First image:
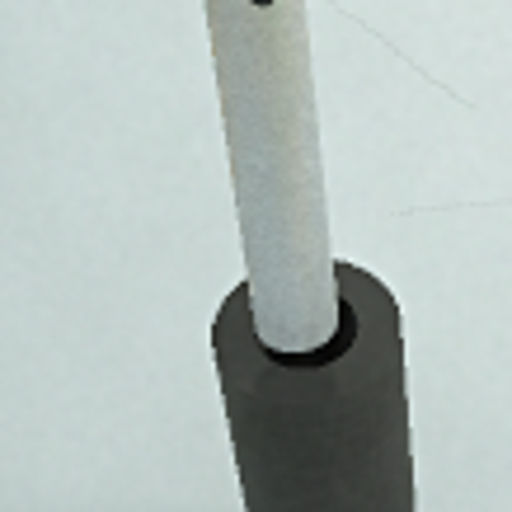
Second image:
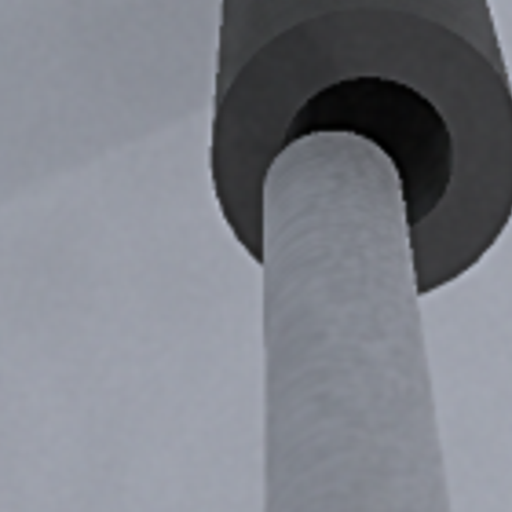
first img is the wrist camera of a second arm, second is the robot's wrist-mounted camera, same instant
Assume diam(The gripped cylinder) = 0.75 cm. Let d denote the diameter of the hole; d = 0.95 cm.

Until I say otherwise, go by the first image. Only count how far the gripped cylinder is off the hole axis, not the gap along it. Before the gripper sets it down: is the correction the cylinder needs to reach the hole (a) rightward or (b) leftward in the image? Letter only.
a

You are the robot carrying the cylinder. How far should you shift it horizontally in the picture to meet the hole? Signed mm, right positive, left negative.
+0.8 mm

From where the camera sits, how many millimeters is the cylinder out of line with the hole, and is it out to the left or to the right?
0.8 mm, to the left

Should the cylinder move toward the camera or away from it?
away

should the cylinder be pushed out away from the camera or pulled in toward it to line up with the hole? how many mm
pushed out away from the camera, 2.0 mm

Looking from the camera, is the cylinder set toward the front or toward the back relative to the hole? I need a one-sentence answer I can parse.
It is set toward the front.
